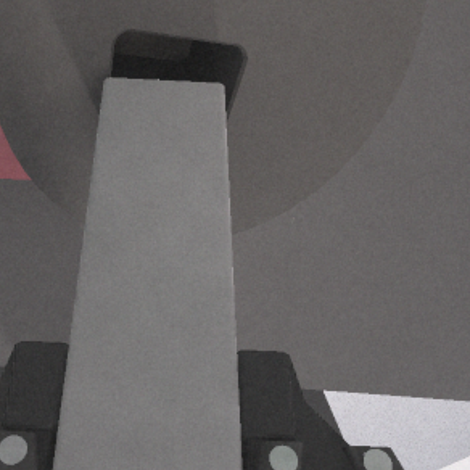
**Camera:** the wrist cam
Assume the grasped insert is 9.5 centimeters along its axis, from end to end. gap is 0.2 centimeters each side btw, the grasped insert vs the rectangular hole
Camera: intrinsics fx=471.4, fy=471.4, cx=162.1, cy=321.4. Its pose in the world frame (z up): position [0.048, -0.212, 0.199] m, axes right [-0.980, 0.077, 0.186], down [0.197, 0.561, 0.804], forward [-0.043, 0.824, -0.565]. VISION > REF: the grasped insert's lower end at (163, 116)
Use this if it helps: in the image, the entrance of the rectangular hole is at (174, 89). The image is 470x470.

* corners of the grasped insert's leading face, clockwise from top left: (103, 77), (225, 83), (214, 149), (108, 144)
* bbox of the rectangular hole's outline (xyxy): [105, 30, 248, 136]
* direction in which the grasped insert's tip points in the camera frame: [0.03, -0.89, 0.46]
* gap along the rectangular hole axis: 6.0 mm
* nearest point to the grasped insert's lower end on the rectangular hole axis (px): (178, 101)
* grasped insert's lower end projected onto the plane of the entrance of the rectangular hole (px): (158, 103)
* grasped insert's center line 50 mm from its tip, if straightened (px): (208, 253)
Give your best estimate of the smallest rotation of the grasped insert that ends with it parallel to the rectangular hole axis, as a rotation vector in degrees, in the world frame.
[7, -13, 0]
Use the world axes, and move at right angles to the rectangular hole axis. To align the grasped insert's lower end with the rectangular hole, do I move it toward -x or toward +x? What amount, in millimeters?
-x, 4.4 mm
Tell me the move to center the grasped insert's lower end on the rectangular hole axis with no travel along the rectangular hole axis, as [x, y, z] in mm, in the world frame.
[-4.4, -3.2, 0.0]
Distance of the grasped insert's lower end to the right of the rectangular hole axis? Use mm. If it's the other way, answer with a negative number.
-5.1
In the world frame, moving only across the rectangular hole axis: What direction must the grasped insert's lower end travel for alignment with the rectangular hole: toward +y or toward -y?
-y
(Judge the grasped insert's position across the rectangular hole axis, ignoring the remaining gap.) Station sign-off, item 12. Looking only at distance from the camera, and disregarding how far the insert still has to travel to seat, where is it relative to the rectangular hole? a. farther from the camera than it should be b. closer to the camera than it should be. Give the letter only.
a
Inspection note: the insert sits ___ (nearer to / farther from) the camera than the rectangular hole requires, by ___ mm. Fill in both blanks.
Farther from, 1.9 mm
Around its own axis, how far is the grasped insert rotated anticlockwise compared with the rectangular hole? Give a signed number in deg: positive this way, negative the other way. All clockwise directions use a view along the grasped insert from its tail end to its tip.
10
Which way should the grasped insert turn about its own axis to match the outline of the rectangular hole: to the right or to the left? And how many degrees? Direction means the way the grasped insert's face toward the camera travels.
right, 10°
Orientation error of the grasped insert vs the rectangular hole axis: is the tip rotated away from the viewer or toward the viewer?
toward
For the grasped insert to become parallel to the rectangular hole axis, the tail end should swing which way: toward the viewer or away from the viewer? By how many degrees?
toward, 4°
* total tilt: 15°
